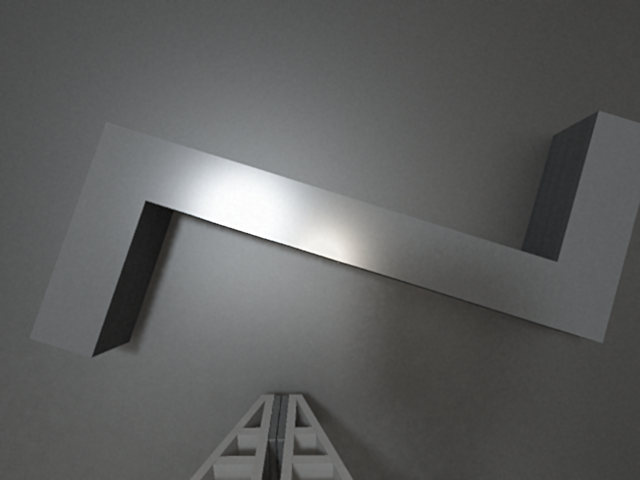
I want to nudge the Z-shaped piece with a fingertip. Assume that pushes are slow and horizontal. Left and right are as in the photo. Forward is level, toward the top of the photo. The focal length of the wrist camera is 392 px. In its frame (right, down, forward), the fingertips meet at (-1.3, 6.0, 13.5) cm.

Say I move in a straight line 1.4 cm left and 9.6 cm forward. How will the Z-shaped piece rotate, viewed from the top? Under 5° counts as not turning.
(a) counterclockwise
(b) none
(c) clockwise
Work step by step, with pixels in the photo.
The push goes from (282, 415) to (244, 140).
In the photo, it goes mostly up.
The center of mass is at (348, 234).
The push's line passes left of the center of mass.
Pushing up, left of the center of mass, turns it clockwise.
Answer: c

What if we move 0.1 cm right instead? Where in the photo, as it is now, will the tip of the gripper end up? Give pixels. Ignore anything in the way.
(285, 415)

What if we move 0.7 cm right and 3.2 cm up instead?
(297, 462)

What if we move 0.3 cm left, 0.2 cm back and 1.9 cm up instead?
(268, 448)
